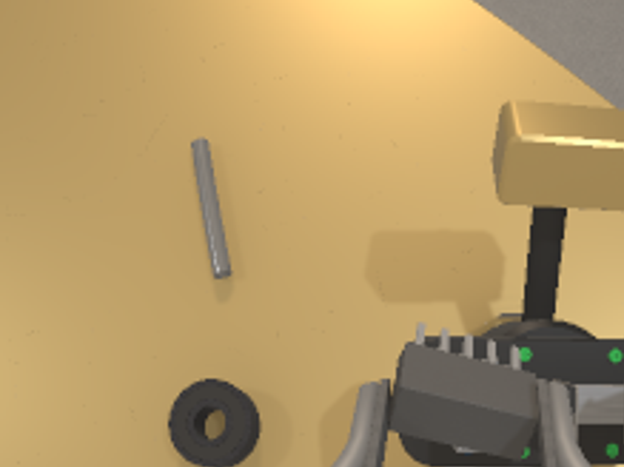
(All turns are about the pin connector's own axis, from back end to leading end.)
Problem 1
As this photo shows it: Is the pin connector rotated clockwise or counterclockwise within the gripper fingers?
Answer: clockwise
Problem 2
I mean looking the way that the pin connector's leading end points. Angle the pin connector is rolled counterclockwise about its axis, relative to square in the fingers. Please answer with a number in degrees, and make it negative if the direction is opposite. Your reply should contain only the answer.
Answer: -17
